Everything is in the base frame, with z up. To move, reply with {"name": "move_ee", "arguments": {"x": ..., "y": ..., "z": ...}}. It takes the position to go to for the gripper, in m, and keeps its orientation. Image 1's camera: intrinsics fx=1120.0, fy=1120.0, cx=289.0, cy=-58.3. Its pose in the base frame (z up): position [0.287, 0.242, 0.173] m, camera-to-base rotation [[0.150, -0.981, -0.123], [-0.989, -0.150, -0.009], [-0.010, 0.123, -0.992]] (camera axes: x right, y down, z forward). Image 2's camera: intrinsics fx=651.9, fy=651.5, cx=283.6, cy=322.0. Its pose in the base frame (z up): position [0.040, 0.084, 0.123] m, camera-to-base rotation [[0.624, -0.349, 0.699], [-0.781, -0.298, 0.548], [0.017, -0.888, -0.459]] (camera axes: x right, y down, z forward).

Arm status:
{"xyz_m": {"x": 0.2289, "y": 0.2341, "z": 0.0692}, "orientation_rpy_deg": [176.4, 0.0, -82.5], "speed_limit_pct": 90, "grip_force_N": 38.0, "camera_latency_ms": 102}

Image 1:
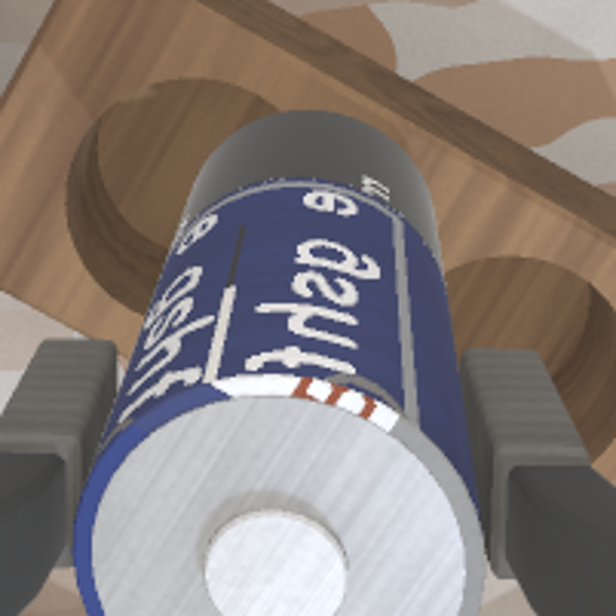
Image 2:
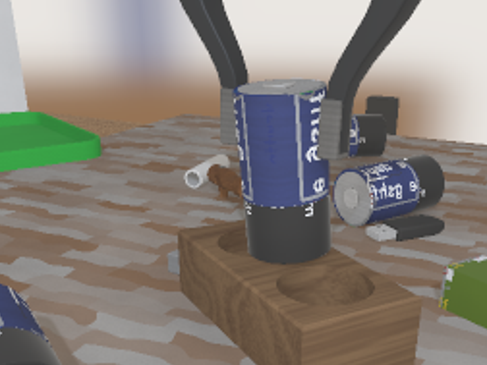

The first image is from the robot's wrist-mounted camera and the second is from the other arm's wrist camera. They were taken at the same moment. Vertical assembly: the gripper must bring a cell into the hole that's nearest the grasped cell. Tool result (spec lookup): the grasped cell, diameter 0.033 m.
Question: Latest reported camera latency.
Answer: 102 ms
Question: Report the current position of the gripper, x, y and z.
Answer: {"x": 0.2289, "y": 0.2341, "z": 0.0692}
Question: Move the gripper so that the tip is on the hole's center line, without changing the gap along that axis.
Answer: {"name": "move_ee", "arguments": {"x": 0.2291, "y": 0.2498, "z": 0.0692}}
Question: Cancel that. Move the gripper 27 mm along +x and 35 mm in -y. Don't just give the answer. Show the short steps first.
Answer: Now at {"x": 0.2289, "y": 0.2341, "z": 0.0692}
Move by {"x": 0.0270, "y": -0.0350, "z": 0.0000}
x: 0.2289 + 0.0270 = 0.2559
y: 0.2341 - 0.0350 = 0.1991
z: 0.0692 + 0.0000 = 0.0692
=> {"name": "move_ee", "arguments": {"x": 0.2559, "y": 0.1991, "z": 0.0692}}
